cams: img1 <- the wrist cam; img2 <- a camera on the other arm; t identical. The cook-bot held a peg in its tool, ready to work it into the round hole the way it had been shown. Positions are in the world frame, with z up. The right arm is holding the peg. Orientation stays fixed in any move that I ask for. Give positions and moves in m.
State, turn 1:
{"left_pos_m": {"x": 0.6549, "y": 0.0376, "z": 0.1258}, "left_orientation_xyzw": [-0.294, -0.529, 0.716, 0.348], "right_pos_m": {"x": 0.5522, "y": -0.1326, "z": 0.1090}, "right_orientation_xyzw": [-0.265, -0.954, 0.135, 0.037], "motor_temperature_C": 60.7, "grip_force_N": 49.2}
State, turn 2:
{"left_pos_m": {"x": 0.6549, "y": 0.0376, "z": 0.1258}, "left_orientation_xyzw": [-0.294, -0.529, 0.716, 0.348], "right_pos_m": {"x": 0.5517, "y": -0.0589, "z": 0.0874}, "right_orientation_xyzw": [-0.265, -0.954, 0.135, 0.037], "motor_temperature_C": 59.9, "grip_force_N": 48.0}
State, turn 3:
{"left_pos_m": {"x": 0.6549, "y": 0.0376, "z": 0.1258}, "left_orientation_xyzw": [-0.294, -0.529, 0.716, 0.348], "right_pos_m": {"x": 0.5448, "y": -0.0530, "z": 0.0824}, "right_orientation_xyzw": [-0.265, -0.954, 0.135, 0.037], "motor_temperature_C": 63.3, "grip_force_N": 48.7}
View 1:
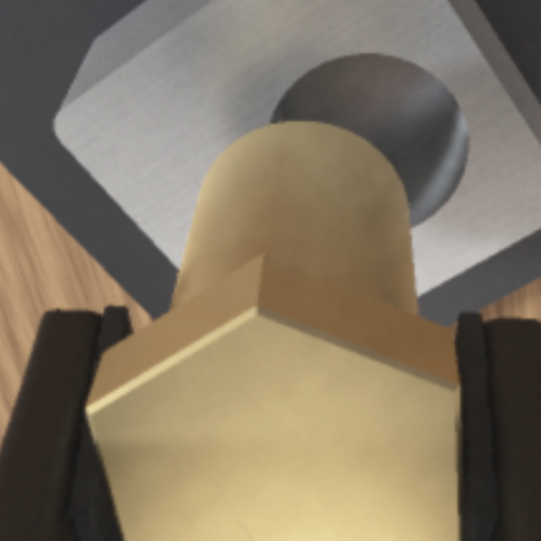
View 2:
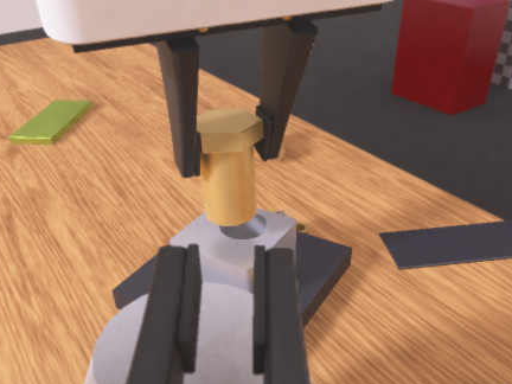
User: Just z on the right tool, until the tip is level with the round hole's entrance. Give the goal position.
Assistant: {"x": 0.5448, "y": -0.0530, "z": 0.0708}
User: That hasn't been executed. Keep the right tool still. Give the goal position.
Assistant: {"x": 0.5448, "y": -0.0530, "z": 0.0824}
